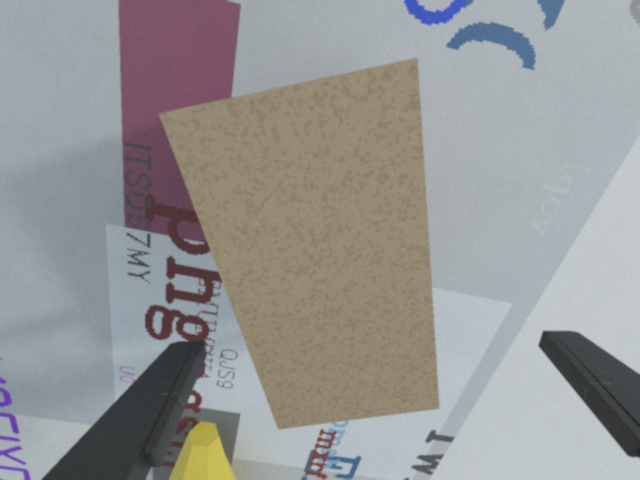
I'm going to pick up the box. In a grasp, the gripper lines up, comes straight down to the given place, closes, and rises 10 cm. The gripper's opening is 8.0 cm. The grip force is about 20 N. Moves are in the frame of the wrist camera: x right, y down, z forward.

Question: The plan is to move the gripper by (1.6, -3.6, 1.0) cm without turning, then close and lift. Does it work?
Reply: No

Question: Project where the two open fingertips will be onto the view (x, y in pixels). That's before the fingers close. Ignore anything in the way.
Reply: (275, 202) and (573, 191)

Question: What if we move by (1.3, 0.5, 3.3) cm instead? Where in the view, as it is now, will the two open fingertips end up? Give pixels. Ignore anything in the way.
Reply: (277, 332) and (514, 325)
